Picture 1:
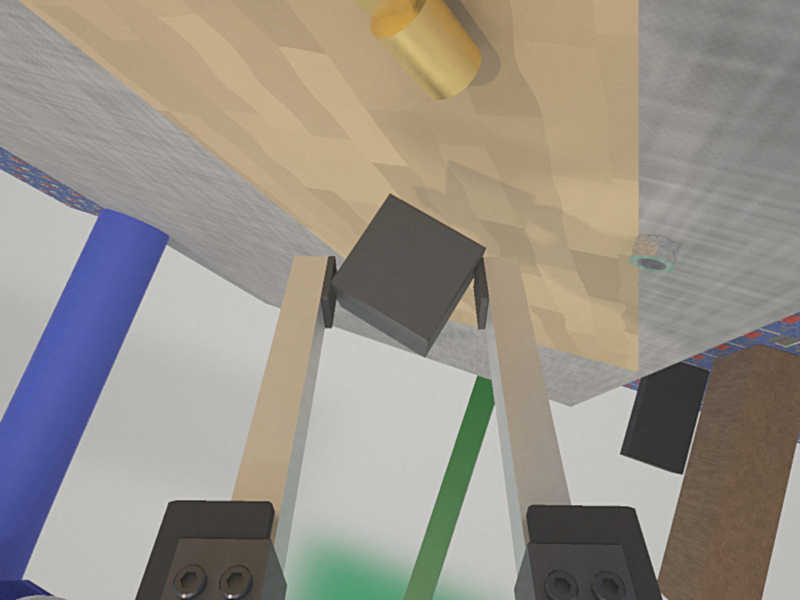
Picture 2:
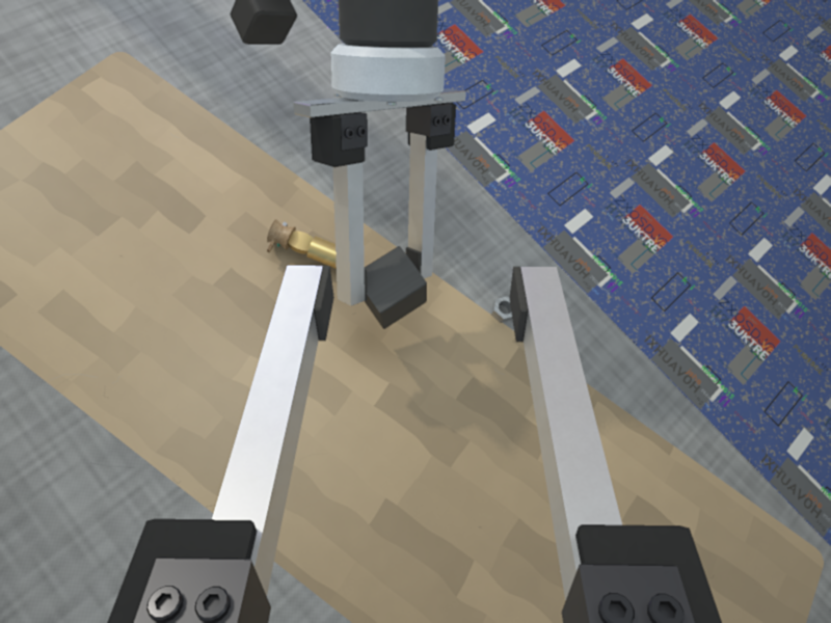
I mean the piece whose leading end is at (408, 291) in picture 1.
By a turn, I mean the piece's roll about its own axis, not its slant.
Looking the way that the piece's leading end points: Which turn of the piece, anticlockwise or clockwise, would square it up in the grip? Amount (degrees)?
Anticlockwise, 31°
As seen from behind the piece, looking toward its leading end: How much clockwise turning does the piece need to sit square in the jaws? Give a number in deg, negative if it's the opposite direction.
-31
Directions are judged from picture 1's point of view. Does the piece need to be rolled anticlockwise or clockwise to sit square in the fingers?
Anticlockwise
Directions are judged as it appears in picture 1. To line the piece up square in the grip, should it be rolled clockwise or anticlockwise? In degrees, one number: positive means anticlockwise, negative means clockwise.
31
